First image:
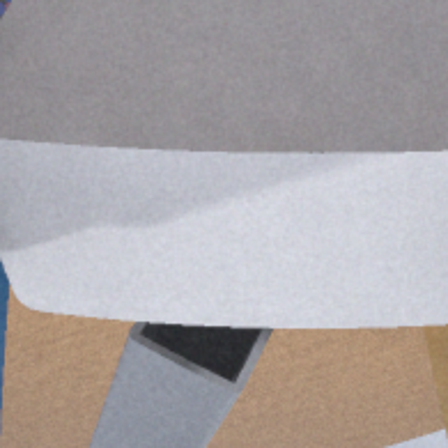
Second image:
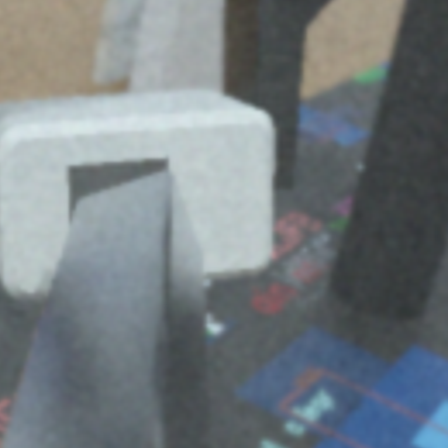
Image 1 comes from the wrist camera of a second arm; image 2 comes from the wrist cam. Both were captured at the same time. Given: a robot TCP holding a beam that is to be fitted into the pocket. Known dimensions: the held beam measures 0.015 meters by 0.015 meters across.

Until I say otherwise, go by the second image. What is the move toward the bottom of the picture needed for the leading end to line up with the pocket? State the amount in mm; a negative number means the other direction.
1.5
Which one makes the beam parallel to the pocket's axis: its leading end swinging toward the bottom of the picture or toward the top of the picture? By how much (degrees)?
1° down
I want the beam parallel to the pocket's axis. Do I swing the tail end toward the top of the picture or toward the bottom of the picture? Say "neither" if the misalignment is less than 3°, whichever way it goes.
neither
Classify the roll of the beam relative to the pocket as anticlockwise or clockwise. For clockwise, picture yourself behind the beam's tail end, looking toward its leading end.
anticlockwise
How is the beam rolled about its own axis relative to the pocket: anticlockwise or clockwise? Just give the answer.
anticlockwise
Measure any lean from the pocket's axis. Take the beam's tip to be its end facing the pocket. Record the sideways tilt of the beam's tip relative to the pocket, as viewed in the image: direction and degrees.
Right, 19°
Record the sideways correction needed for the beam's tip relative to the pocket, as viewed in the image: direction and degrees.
Left, 19°
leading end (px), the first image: (208, 323)
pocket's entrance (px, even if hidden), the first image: (212, 223)
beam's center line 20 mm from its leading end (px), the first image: (174, 390)
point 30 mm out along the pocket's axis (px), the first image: (230, 364)
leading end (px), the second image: (140, 231)
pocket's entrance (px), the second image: (119, 212)
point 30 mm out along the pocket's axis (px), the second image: (178, 263)
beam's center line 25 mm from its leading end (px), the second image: (133, 287)
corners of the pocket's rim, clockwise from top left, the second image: (67, 165), (168, 157), (169, 256), (71, 266)
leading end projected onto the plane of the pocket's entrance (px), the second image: (108, 203)
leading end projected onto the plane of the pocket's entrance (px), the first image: (194, 233)
